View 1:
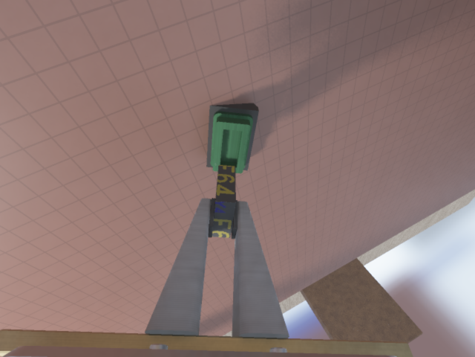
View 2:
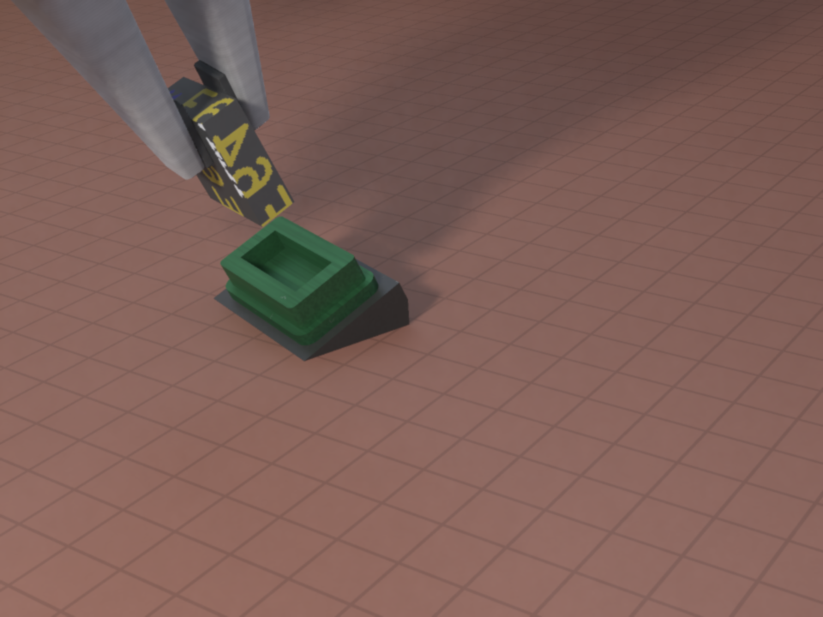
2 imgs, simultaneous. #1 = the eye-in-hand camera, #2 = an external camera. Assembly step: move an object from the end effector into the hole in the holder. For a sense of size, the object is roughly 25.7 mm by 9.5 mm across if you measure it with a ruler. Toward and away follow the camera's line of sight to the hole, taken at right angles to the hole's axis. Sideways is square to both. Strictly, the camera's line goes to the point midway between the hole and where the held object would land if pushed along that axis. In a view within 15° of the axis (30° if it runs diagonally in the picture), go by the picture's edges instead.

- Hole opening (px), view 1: (230, 149)
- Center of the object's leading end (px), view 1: (224, 183)
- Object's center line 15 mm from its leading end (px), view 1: (224, 201)
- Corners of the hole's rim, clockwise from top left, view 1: (223, 129), (242, 131), (236, 167), (219, 166)
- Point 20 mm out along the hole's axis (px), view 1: (230, 168)
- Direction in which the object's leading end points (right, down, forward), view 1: [-0.01, -0.62, 0.78]
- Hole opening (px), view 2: (284, 259)
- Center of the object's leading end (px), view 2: (251, 200)
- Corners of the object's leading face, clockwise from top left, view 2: (210, 198), (241, 174), (294, 201), (262, 227)
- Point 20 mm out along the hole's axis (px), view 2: (249, 197)
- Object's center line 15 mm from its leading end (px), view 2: (221, 148)
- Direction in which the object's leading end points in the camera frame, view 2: [0.38, 0.72, 0.58]
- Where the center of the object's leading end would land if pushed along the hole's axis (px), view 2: (294, 275)
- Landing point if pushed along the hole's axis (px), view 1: (225, 160)
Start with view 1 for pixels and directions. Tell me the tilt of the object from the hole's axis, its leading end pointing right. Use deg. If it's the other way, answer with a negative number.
0
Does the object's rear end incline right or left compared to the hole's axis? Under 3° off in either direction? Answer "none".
none
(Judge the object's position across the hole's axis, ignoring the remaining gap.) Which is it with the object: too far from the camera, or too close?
Too far from the camera, 8.1 mm.
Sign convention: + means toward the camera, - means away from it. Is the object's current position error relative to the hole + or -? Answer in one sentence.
The error is -.
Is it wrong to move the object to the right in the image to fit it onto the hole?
No
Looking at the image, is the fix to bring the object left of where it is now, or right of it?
The fix is to bring it right.
